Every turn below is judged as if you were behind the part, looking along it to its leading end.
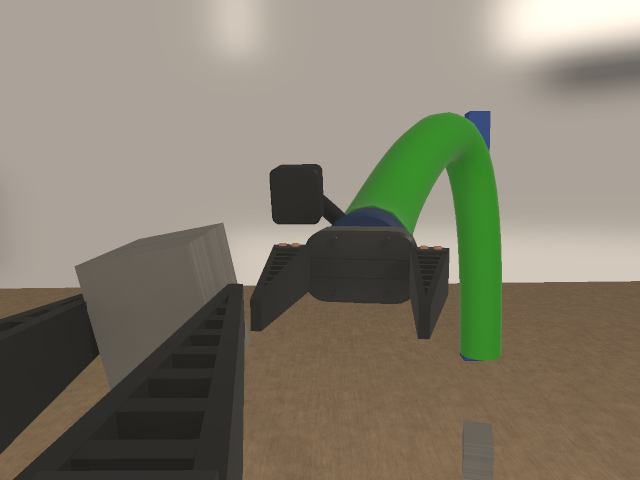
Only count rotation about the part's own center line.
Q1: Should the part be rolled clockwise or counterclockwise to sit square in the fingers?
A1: Clockwise

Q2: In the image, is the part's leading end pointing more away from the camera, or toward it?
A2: Away
